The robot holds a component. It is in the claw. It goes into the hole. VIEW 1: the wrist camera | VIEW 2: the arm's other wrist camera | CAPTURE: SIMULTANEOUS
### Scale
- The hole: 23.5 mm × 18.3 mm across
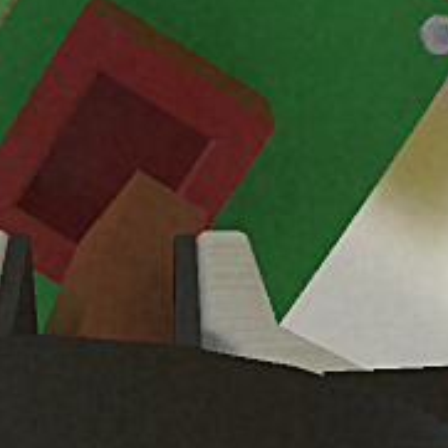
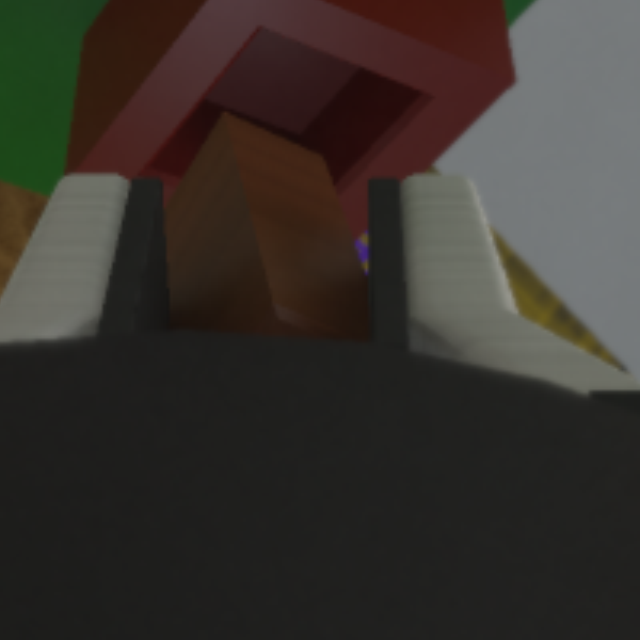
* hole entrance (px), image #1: (111, 175)
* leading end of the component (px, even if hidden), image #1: (142, 225)
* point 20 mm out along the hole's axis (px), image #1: (98, 218)
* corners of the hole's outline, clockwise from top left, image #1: (99, 70), (211, 140), (123, 274), (14, 208)
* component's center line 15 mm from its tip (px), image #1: (116, 302)
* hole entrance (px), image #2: (283, 136)
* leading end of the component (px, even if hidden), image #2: (229, 199)
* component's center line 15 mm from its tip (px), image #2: (252, 293)
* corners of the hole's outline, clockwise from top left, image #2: (262, 33), (424, 98), (301, 226), (147, 173)
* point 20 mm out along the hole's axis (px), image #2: (284, 309)
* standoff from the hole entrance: 10.7 mm
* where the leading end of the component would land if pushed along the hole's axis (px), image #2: (232, 111)
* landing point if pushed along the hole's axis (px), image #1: (146, 202)
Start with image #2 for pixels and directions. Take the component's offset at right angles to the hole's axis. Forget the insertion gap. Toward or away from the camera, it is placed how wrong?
Too much toward the camera
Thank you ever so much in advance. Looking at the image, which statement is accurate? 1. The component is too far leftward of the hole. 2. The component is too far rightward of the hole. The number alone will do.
1
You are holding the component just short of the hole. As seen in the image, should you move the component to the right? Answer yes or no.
Yes
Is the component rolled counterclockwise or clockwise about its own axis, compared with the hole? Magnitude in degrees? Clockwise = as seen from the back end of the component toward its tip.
clockwise, 2.3 degrees
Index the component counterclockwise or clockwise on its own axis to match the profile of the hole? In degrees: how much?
counterclockwise, 2.3 degrees
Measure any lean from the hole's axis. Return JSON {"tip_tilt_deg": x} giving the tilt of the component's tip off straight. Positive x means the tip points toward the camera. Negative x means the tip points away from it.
{"tip_tilt_deg": -21.2}
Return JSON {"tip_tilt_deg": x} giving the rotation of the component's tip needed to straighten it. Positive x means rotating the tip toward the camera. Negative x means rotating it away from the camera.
{"tip_tilt_deg": 21.2}
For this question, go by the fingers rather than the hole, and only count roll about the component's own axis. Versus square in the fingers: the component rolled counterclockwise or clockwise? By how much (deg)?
clockwise, 31.7 degrees
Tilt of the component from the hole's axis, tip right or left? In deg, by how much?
left, 8.5 degrees
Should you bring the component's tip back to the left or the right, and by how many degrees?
The right, 8.5°
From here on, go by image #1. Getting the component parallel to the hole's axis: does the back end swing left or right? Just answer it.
right
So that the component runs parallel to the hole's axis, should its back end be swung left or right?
right
